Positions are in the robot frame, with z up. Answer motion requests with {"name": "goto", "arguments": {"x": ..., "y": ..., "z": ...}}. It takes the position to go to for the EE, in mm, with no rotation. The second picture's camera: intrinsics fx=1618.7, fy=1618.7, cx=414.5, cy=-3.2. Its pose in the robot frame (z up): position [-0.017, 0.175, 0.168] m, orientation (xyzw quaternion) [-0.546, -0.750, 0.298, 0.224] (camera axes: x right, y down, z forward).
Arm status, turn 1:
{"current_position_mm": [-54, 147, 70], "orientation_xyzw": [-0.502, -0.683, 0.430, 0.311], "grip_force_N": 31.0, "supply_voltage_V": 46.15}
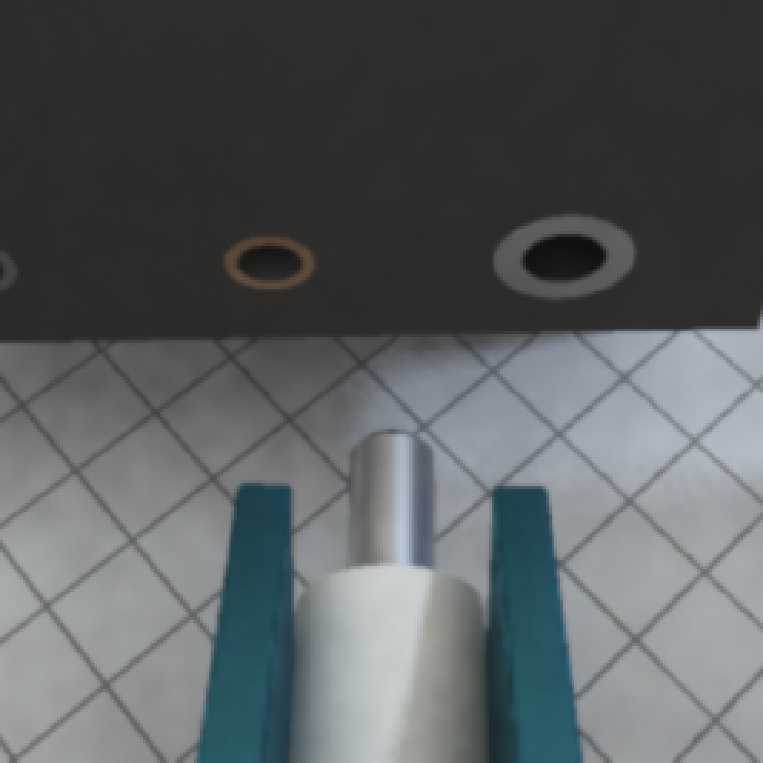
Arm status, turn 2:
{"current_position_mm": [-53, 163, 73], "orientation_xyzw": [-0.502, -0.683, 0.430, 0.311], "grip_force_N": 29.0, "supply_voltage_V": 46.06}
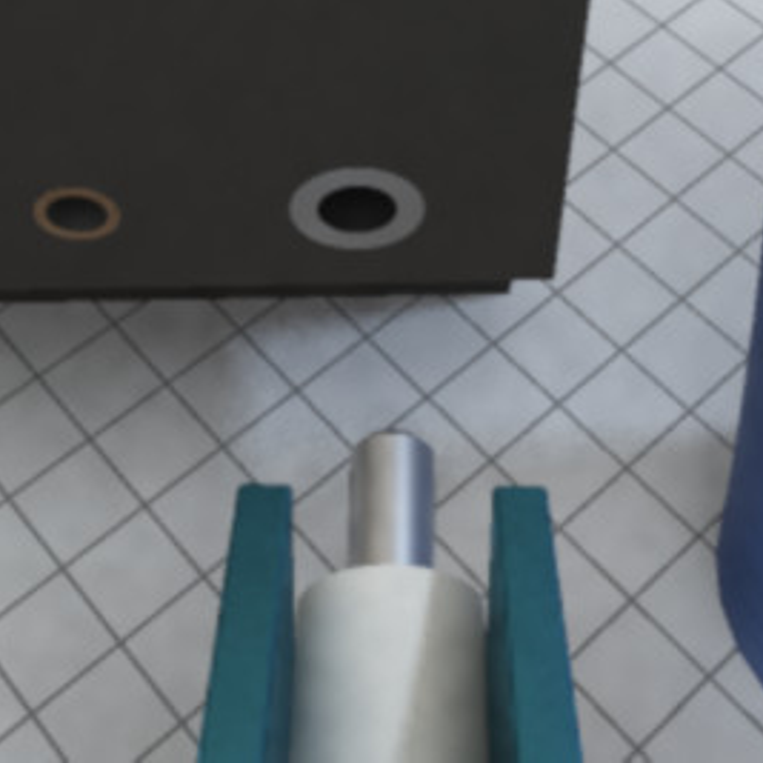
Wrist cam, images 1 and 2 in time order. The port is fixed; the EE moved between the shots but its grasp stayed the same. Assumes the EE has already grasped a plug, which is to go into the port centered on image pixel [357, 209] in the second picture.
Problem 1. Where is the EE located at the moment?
[-53, 163, 73]
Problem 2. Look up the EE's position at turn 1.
[-54, 147, 70]
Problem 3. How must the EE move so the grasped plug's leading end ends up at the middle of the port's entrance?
{"name": "goto", "arguments": {"x": -71, "y": 154, "z": 71}}
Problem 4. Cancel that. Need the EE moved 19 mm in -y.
{"name": "goto", "arguments": {"x": -53, "y": 144, "z": 73}}
